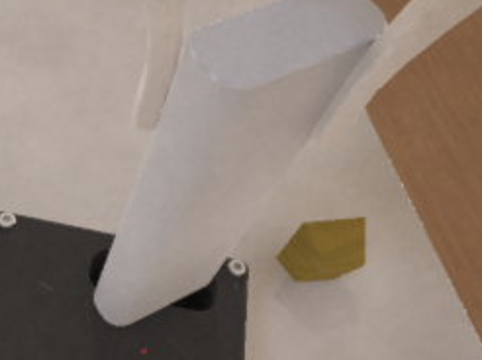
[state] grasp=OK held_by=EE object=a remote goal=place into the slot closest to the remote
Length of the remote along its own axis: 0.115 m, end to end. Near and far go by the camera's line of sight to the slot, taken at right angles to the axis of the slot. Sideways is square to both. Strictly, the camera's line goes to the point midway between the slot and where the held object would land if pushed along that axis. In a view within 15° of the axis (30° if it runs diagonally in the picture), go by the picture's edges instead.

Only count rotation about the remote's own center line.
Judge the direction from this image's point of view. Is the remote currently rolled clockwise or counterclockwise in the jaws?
Counterclockwise

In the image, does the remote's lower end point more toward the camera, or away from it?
Away

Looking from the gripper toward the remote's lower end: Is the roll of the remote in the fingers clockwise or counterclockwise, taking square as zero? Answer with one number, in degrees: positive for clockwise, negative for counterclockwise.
-31

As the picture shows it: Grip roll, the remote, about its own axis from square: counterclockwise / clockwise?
Counterclockwise
